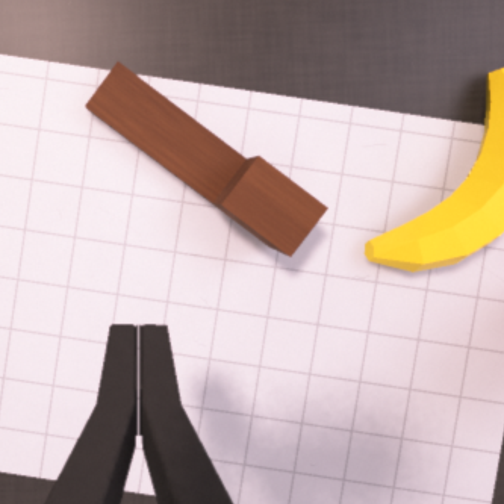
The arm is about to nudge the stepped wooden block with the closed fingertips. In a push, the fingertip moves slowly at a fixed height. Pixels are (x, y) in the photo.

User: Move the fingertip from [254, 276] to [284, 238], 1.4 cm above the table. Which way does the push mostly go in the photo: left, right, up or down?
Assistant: up

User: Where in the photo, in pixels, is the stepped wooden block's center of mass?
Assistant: [225, 176]

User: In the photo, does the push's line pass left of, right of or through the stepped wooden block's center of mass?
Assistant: Right of it

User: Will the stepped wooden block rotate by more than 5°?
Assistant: Yes
